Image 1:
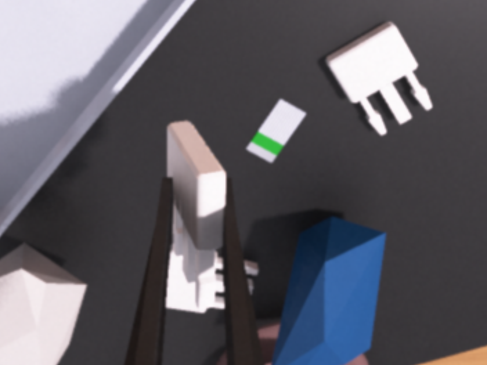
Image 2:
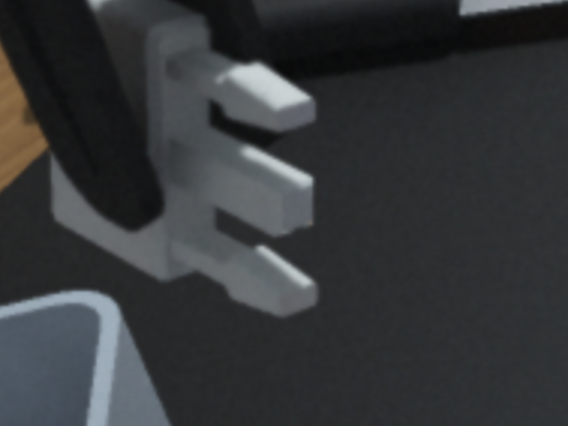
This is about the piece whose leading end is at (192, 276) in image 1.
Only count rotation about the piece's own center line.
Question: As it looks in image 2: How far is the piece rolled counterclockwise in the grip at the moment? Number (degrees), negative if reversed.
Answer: -18
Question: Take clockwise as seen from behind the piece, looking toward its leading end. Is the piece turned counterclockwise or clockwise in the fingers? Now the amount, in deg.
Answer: 18° counterclockwise
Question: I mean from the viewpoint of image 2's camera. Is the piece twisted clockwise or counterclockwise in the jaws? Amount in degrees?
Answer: 18° clockwise
